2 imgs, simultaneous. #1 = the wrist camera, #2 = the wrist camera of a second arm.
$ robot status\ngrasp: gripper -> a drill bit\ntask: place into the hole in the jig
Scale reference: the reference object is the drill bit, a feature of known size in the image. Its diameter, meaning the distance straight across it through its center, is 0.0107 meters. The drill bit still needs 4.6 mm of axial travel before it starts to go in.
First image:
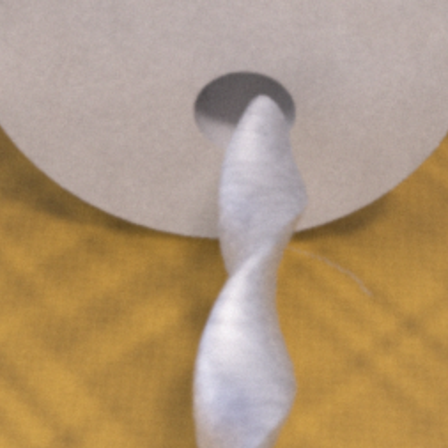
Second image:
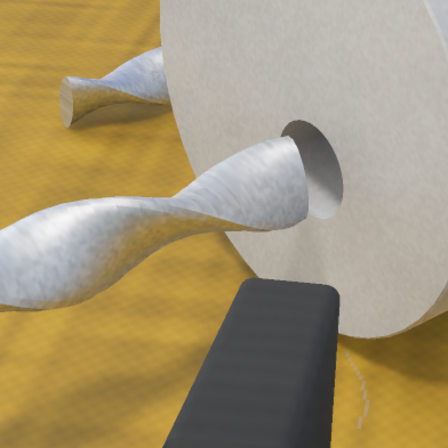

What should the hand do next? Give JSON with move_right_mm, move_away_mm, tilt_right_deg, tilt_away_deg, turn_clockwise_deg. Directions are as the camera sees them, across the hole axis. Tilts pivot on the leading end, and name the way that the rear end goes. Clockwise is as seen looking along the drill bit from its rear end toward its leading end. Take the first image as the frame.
{"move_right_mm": -3.1, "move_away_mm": 1.5, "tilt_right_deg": 3, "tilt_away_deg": 0, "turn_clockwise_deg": 0}
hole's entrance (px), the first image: (244, 113)
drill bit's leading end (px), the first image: (268, 130)
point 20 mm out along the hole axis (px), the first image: (239, 231)
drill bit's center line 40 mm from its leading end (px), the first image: (243, 401)
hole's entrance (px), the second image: (310, 169)
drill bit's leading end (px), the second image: (295, 178)
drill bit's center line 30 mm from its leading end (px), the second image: (58, 257)
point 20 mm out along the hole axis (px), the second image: (171, 220)
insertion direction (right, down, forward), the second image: [0.72, -0.30, 0.62]
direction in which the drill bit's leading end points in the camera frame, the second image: [0.76, -0.28, 0.59]
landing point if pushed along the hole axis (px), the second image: (325, 167)
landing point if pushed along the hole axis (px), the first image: (269, 104)
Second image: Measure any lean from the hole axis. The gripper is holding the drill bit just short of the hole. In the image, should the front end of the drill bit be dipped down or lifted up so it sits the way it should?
up
